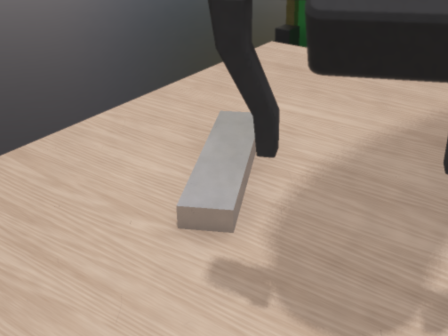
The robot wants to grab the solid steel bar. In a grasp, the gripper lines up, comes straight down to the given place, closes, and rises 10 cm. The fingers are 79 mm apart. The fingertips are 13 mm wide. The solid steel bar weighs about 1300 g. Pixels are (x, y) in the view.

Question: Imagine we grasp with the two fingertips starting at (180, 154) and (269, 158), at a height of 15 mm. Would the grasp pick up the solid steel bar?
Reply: Yes.
